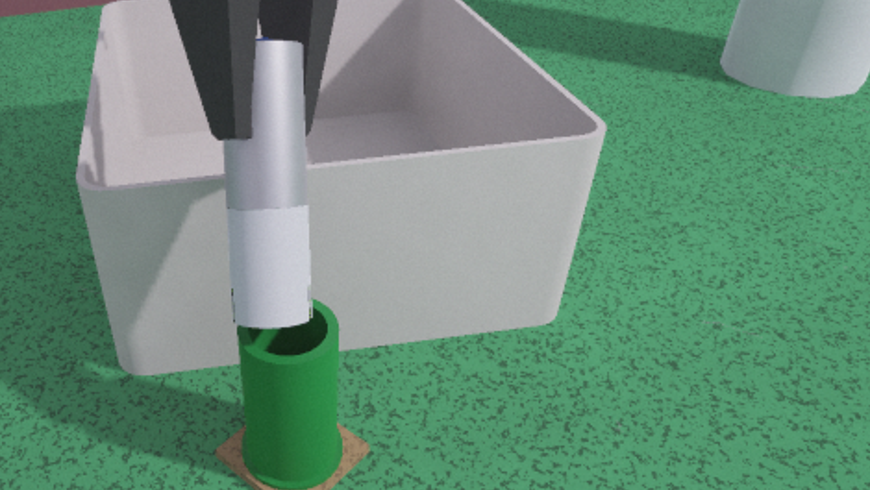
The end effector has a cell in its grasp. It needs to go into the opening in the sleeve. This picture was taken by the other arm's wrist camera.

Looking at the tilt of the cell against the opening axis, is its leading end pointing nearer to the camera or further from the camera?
Nearer
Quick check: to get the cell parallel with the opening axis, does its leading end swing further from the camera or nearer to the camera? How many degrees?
Further, 28°
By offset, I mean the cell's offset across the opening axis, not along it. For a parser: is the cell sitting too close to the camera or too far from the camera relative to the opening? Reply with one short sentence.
It is too close to the camera.
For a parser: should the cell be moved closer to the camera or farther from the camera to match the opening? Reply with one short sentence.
It should be moved farther from the camera.
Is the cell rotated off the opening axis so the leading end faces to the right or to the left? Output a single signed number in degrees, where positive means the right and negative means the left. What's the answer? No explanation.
0
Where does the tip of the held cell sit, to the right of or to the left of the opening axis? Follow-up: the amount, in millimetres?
Left, 4 mm
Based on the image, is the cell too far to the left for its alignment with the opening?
Yes
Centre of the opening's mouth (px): [287, 327]
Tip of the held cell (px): [272, 319]
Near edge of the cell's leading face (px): [272, 329]
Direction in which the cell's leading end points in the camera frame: [0.05, 0.99, 0.14]
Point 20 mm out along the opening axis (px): [285, 269]
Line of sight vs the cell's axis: 76°
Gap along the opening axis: 5 mm
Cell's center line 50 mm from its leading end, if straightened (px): [263, 151]
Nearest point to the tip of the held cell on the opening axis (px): [287, 313]
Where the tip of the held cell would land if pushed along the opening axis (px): [272, 332]
